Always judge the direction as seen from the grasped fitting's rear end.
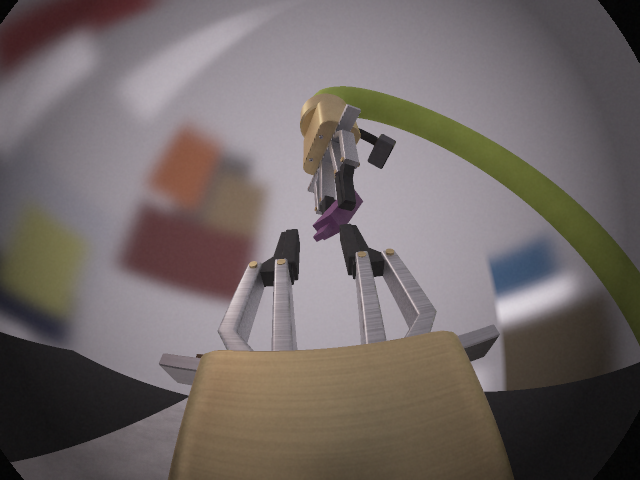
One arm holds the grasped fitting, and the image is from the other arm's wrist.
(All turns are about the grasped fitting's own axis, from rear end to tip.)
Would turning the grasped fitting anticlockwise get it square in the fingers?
No
